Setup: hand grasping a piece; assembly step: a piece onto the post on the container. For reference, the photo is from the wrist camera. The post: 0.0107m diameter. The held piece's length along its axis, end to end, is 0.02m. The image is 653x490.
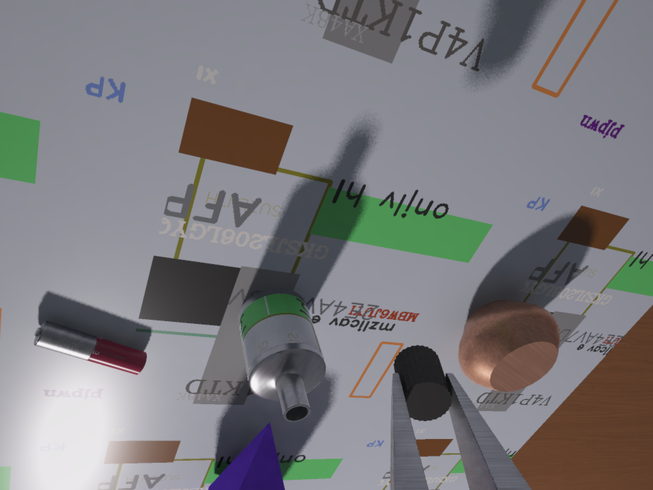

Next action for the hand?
Swing the piece's back end 11° right and 16° away from the camera, pivoting on its leading end. Move the piece 49.1 mm left and 6.8 mm away from the camera. Then push it straight on.
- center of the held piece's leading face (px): [416, 363]
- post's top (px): [297, 413]
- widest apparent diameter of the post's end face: 28 px
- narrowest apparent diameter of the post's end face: 16 px
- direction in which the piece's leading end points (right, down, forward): [0.00, -0.42, 0.91]
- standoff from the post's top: 2.9 mm
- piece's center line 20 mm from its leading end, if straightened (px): [439, 408]
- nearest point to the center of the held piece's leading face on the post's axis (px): [298, 420]
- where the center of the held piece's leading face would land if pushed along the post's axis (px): [413, 357]
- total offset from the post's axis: 49.6 mm
